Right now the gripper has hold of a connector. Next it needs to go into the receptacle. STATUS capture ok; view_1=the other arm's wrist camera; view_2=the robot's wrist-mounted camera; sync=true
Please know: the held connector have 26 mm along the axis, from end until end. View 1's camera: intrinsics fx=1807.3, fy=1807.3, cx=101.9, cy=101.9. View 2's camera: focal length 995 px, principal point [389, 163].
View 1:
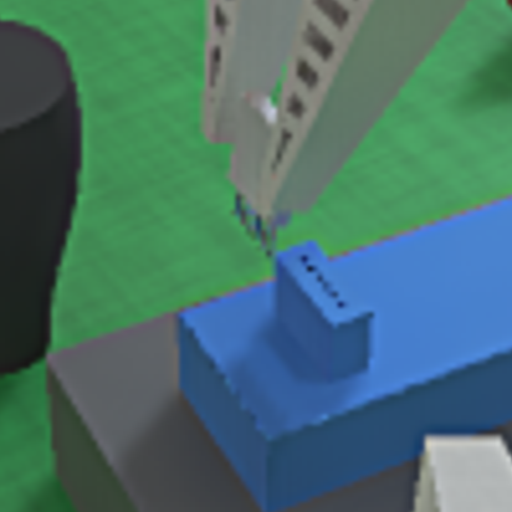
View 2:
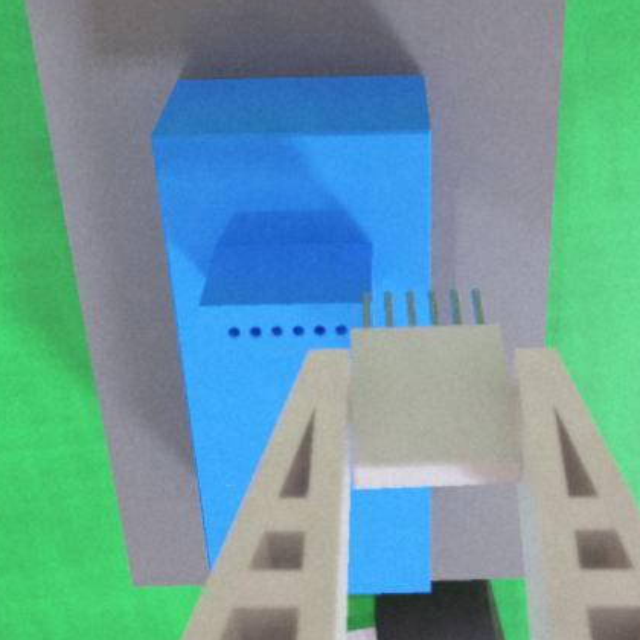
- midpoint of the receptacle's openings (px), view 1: [322, 281]
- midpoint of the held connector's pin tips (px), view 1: [252, 235]
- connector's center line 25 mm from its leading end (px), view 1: [271, 116]
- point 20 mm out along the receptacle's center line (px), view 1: [326, 191]
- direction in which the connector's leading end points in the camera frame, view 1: [-0.09, 0.85, 0.53]
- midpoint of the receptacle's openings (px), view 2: [287, 331]
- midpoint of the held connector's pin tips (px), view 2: [420, 293]
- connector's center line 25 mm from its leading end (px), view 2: [437, 470]
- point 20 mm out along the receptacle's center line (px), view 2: [271, 449]
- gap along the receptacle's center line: 0.4 mm
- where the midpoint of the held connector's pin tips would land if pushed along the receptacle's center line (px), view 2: [420, 291]
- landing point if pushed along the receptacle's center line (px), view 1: [252, 236]
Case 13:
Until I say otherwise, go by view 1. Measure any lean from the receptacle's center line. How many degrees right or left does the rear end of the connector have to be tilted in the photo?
7° left.
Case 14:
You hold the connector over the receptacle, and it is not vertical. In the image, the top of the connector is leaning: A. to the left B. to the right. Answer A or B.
B
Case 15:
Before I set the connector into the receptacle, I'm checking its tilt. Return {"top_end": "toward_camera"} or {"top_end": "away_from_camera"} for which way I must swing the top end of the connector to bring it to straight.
{"top_end": "toward_camera"}
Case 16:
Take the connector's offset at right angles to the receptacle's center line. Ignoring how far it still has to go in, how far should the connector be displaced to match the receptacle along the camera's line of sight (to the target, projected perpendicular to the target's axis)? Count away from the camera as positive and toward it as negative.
-11.2 mm
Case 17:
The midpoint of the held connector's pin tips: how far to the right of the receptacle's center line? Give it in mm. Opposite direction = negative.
-12.4
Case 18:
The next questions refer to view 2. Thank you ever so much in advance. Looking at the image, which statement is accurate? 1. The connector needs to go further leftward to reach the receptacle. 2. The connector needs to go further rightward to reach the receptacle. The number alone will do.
1
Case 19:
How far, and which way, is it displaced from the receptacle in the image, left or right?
15.5 mm right
